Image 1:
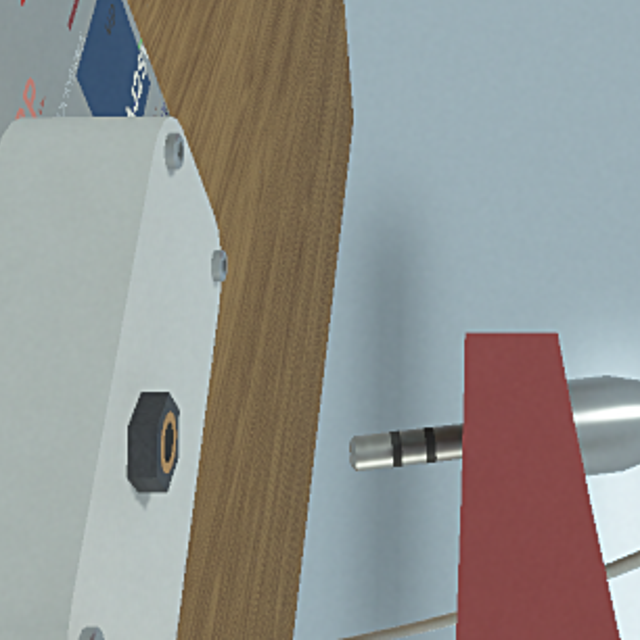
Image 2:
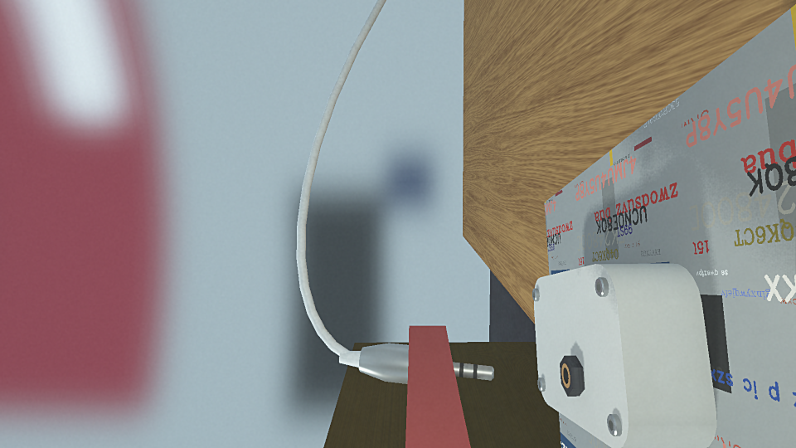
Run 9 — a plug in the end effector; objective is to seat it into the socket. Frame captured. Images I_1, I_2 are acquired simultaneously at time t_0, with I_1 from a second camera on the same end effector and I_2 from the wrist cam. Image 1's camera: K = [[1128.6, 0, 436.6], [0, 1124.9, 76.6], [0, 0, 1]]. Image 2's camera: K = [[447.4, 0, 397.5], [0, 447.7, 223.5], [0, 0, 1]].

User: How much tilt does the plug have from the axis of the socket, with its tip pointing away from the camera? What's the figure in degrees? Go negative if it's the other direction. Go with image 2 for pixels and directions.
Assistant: -7.6
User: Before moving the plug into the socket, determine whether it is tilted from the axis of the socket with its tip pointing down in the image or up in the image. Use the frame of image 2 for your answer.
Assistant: Down
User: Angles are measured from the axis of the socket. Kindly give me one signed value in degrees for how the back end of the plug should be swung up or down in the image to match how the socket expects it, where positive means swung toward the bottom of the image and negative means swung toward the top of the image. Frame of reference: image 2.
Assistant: +6.2°
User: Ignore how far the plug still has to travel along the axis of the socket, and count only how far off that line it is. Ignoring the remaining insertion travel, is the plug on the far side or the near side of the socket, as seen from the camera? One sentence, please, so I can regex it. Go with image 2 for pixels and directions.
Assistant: It is on the near side.
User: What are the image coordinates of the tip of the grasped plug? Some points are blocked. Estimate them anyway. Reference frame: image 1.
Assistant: (350, 454)
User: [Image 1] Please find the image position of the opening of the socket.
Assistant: (168, 442)
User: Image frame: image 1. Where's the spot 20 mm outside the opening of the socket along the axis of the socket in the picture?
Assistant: (362, 441)
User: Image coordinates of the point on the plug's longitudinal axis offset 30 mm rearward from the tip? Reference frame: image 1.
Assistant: (631, 420)
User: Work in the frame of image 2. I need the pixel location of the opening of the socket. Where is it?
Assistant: (565, 375)
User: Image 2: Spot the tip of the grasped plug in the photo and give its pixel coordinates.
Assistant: (493, 373)
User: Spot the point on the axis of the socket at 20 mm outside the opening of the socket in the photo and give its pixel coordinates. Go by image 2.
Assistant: (488, 375)
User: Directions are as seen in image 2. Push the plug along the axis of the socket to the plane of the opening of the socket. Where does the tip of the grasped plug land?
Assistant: (567, 373)
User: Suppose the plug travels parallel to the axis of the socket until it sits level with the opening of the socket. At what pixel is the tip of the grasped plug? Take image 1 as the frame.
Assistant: (168, 455)
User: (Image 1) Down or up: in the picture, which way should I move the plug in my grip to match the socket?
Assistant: up
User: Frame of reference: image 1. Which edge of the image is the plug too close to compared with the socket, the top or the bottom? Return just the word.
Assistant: bottom
